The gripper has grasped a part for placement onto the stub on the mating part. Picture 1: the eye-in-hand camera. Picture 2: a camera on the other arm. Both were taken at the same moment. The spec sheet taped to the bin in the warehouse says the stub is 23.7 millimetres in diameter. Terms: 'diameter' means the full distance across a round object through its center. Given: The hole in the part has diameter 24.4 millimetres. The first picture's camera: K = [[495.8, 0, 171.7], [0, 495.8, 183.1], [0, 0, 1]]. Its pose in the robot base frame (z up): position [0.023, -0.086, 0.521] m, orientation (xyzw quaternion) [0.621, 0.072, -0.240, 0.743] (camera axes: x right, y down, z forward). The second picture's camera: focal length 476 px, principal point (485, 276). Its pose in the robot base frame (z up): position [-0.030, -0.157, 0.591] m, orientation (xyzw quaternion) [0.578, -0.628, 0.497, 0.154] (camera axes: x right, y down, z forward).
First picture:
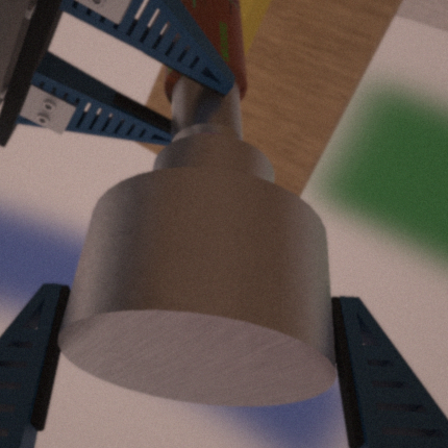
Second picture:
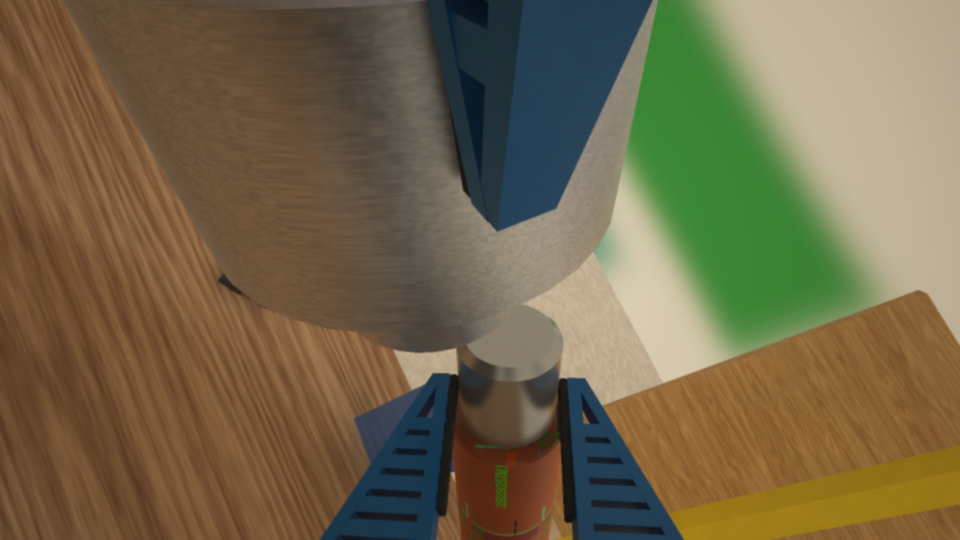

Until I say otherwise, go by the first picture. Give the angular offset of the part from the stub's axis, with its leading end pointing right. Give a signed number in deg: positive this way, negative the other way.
6
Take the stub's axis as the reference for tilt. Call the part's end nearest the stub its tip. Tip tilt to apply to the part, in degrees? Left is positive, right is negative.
+6°
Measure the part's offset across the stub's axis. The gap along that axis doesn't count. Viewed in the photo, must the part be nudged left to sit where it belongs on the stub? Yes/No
Yes
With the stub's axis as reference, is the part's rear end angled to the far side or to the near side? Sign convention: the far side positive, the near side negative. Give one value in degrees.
-4
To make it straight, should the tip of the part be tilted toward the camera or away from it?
The tip should be tilted 4° toward the camera.
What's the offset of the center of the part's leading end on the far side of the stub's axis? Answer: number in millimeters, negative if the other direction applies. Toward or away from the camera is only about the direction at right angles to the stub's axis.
-15.9
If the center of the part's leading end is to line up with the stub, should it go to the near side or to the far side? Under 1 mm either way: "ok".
Far side
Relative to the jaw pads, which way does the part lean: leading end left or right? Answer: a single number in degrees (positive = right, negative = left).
4
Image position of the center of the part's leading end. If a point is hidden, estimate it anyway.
(212, 174)
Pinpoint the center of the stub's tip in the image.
(207, 151)
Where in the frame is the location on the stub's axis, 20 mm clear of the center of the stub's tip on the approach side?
(208, 204)
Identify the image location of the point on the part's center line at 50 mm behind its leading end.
(193, 355)
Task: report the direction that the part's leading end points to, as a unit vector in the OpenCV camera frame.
[0.13, -0.79, 0.60]
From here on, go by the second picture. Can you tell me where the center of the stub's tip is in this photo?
(509, 332)
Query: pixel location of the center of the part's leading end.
(431, 278)
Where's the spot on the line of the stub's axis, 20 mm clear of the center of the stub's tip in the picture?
(511, 258)
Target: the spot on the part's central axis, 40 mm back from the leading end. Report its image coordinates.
(396, 46)
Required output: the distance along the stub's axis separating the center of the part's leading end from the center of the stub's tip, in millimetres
20.3 mm
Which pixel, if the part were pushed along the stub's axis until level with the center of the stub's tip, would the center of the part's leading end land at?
(439, 354)
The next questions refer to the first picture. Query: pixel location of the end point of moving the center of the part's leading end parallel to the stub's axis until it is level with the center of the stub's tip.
(211, 119)
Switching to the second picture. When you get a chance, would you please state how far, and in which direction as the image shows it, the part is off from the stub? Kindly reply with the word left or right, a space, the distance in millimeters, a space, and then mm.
left 15.0 mm
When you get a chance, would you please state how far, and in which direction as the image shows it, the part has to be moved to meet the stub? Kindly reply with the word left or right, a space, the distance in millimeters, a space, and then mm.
right 15.0 mm
